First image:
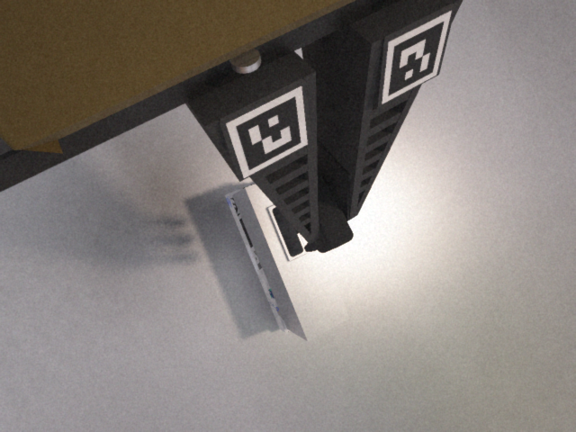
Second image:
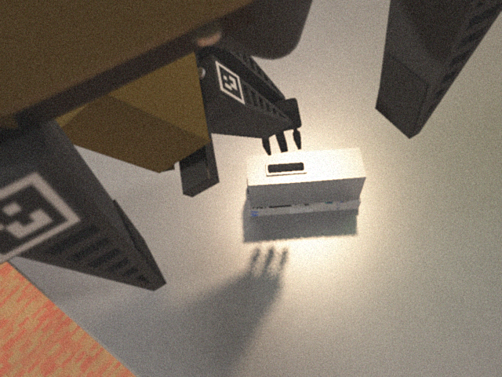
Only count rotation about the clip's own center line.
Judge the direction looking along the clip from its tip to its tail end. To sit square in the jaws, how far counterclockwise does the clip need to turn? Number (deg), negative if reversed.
-4
